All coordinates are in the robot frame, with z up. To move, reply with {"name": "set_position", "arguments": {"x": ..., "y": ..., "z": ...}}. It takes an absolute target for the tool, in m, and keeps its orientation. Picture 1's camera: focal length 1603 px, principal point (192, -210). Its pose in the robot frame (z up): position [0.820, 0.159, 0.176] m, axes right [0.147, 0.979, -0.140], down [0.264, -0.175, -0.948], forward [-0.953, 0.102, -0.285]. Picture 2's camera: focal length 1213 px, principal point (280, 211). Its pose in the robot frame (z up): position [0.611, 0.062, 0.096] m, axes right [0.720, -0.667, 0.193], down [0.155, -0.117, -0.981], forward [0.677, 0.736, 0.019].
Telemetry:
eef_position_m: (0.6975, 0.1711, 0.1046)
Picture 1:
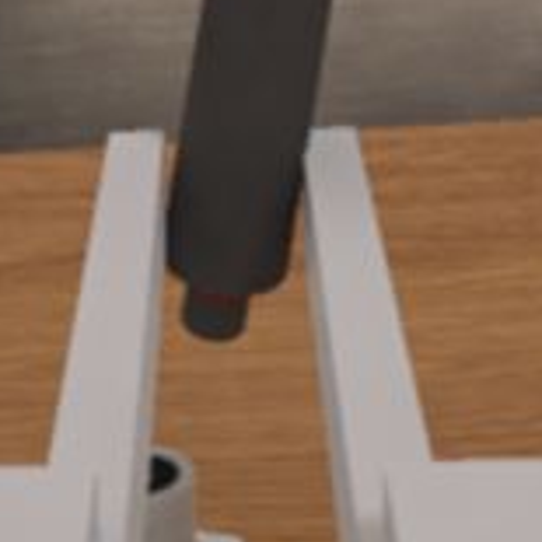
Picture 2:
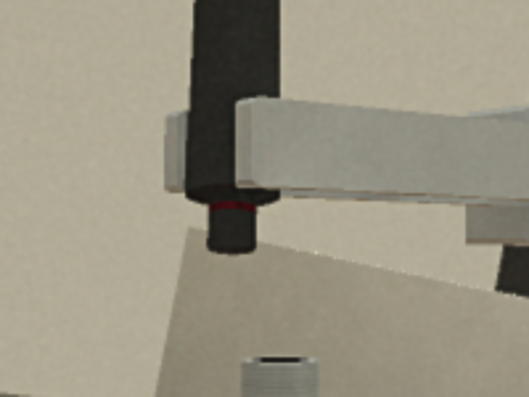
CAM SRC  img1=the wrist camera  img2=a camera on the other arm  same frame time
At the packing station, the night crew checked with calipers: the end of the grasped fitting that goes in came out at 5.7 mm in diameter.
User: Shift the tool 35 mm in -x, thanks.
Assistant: {"name": "set_position", "arguments": {"x": 0.6625, "y": 0.1711, "z": 0.1046}}
